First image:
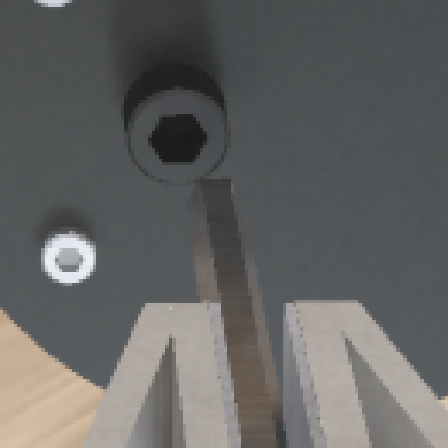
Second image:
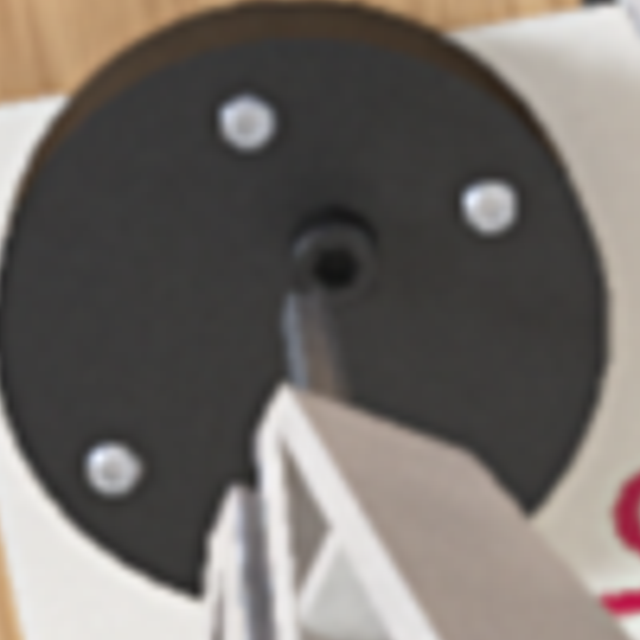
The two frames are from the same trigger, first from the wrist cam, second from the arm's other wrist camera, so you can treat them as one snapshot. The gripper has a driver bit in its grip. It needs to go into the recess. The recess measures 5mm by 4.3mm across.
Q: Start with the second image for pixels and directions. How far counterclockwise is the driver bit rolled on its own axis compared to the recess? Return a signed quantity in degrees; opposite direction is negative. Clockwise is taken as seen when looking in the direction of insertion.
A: -3
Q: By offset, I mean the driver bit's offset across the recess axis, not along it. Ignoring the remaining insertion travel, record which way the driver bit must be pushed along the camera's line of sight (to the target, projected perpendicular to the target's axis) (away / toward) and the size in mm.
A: Toward, 1.0 mm
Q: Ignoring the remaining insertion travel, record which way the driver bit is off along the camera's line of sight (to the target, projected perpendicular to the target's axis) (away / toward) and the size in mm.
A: Away, 1.0 mm
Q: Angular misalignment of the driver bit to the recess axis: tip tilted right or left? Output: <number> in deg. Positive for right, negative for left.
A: -1
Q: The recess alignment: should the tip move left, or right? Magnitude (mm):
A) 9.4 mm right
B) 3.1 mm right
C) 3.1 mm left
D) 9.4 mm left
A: B
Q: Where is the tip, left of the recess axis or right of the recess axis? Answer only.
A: Left
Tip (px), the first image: (214, 200)
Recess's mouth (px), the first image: (178, 139)
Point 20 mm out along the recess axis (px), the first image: (194, 254)
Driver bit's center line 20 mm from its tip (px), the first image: (233, 318)
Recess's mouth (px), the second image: (336, 269)
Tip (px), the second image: (307, 311)
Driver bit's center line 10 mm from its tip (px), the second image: (315, 359)
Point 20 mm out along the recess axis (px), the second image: (349, 360)
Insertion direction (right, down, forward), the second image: [0.01, -0.22, 0.97]
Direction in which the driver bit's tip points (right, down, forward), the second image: [-0.02, -0.23, 0.97]
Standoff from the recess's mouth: 6.5 mm
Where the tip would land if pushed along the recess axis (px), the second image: (304, 283)
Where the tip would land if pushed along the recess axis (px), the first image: (208, 163)
